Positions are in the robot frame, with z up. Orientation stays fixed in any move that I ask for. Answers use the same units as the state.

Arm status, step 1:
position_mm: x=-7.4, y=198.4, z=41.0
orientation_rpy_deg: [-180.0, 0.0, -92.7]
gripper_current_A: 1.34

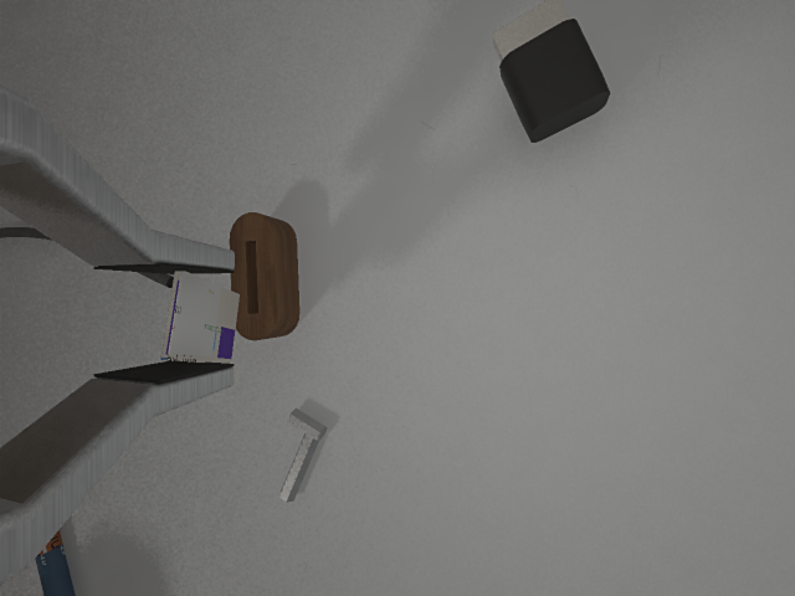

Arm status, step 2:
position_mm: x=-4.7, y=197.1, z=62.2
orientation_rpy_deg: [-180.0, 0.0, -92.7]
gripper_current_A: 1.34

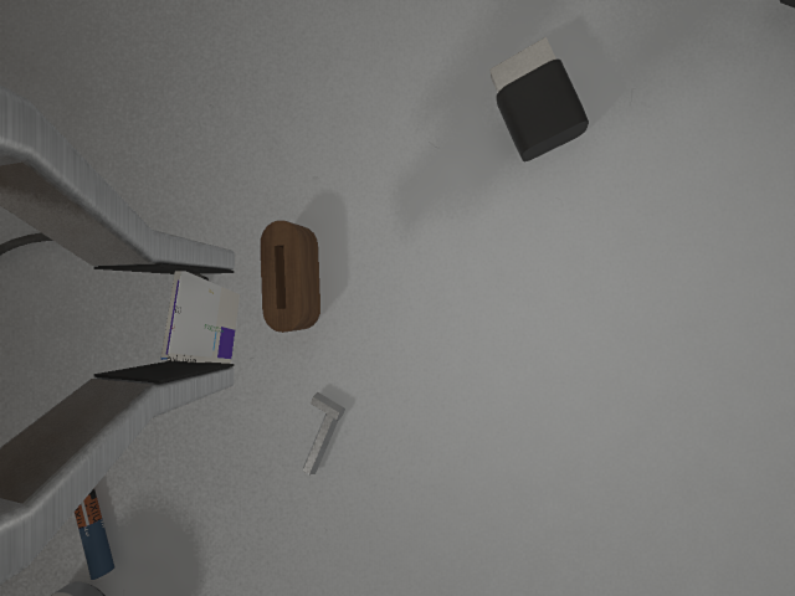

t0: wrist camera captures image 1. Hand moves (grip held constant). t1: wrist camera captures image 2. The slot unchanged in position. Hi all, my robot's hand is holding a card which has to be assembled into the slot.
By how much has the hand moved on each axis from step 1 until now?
x=2.7, y=-1.3, z=21.2
